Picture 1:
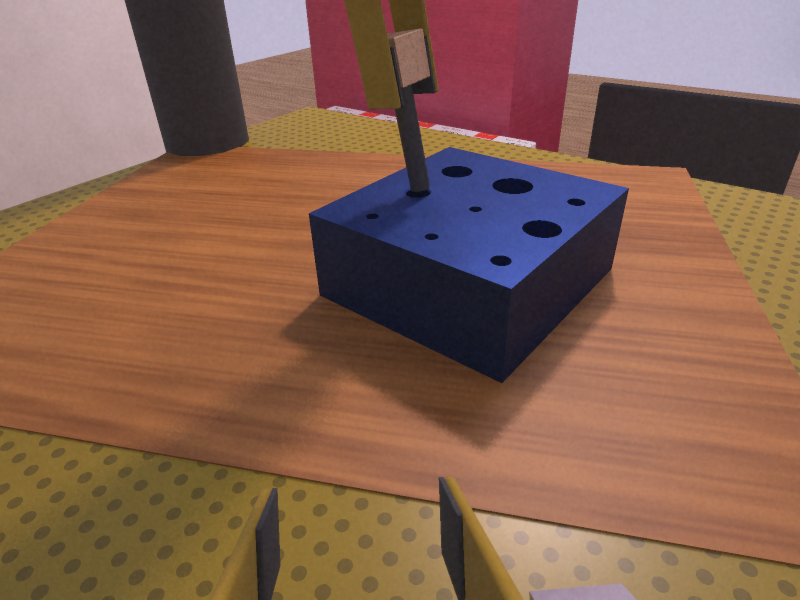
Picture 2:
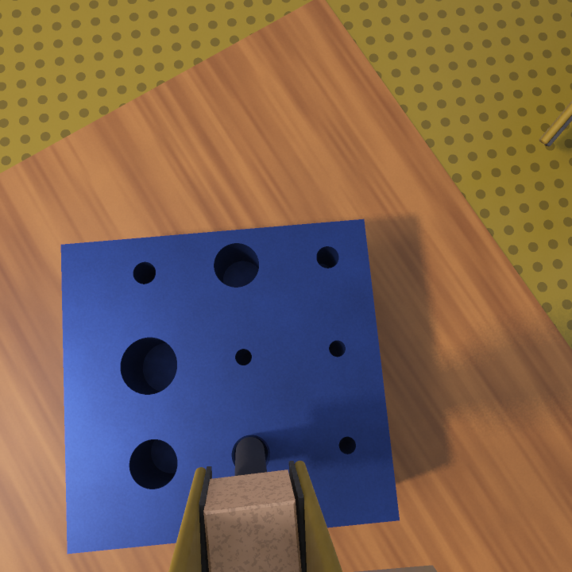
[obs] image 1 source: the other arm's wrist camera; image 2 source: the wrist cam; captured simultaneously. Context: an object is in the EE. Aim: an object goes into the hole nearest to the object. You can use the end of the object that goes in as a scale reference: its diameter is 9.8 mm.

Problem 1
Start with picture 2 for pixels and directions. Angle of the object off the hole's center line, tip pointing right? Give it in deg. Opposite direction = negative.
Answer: -4
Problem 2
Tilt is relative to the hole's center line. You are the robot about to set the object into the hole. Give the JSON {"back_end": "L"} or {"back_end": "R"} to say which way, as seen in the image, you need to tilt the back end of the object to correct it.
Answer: {"back_end": "L"}
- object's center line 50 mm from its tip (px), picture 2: (252, 512)
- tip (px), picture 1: (420, 188)
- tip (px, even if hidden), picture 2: (250, 450)
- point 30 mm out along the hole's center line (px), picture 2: (244, 469)
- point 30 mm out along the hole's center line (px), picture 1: (417, 132)
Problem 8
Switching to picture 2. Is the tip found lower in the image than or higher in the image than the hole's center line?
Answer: higher
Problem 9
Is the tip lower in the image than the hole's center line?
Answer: no
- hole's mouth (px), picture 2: (250, 454)
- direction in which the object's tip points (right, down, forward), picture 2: [-0.09, 0.00, 1.00]
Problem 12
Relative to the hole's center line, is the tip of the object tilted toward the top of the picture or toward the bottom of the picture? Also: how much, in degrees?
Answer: up, 10 deg
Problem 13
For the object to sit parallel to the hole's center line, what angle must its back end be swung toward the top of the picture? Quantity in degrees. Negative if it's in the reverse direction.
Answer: 10
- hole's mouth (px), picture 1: (417, 192)
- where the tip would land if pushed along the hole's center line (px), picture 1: (420, 192)
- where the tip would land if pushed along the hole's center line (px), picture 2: (250, 449)
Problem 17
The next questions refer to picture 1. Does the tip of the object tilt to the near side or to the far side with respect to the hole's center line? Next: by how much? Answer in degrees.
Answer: near side, 4 deg
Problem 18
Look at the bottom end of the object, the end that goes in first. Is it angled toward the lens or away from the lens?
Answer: toward
